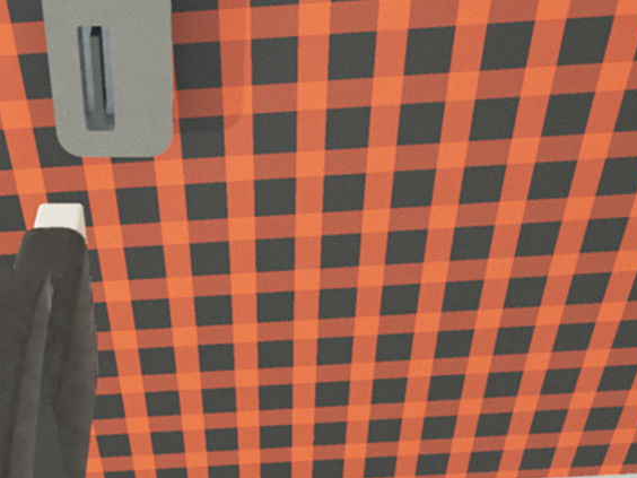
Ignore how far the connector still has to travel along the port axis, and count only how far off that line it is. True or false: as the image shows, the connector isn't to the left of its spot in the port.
True
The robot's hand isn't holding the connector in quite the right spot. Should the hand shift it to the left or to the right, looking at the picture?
It should shift it to the left.
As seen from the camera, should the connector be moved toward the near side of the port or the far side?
near
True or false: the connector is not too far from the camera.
False
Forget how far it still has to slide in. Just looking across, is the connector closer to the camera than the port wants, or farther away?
farther away
